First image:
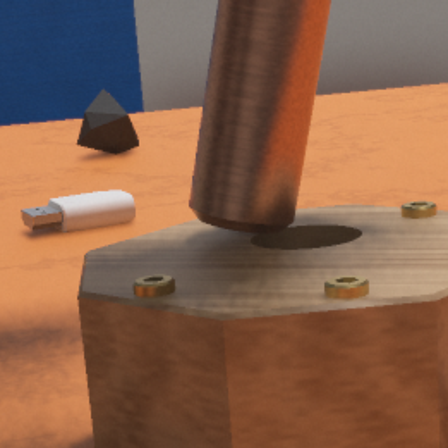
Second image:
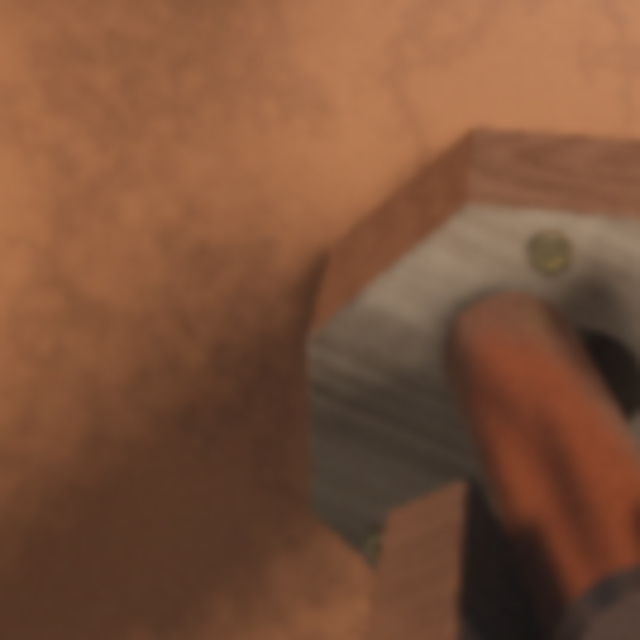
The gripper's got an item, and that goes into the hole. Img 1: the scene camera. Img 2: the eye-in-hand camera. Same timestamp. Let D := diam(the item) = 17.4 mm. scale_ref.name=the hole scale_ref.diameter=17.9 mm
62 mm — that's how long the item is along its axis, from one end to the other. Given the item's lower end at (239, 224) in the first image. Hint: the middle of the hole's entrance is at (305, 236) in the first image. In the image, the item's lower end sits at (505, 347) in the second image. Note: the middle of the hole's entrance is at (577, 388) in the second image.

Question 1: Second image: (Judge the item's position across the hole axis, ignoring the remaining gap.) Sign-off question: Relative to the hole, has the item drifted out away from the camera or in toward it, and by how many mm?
In toward the camera, 7.2 mm
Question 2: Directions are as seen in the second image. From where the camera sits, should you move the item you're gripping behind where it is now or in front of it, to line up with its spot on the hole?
Behind
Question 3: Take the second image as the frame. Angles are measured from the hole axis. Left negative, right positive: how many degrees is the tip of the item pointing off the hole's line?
-13°
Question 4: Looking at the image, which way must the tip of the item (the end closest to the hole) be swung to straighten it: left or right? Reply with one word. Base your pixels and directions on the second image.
right
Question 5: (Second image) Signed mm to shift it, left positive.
-9.3 mm
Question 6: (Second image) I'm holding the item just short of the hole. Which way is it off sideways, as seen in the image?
Left.
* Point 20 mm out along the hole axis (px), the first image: (298, 108)
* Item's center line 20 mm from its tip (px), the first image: (259, 99)
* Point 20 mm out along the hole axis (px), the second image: (583, 469)
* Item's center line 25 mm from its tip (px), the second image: (552, 446)
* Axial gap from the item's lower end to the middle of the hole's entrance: 1.7 mm
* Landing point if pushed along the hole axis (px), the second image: (505, 340)
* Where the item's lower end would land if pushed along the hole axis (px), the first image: (240, 234)
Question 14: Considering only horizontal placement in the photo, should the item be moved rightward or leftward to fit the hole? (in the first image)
It should be moved rightward.
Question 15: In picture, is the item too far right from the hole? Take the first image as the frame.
No
